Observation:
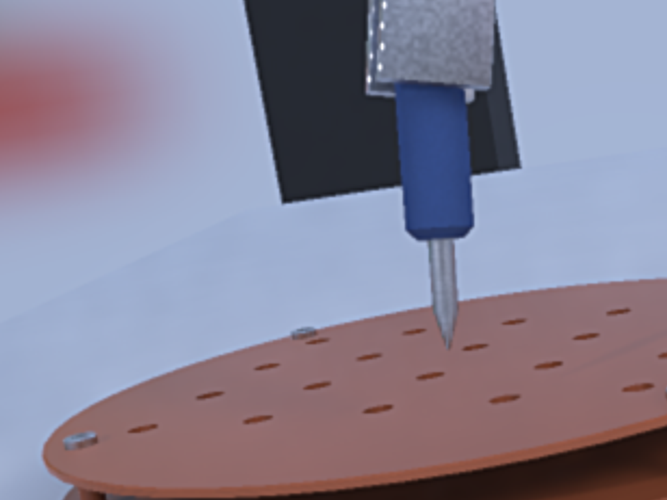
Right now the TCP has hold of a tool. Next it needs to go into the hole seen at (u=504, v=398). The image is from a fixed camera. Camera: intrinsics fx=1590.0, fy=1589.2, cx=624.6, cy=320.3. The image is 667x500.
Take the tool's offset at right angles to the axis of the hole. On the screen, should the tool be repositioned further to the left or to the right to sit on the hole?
It should be repositioned further to the right.

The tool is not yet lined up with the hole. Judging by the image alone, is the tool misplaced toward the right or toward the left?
Toward the left

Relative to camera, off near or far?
Near

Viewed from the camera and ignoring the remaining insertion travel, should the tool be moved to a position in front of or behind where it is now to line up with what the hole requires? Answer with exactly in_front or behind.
behind

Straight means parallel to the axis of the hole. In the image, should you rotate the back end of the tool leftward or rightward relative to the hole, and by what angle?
Leftward, 6°

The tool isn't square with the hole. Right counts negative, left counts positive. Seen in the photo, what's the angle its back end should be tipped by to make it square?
6°

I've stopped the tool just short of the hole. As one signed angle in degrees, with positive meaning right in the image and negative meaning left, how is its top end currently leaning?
6°

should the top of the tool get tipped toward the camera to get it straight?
yes
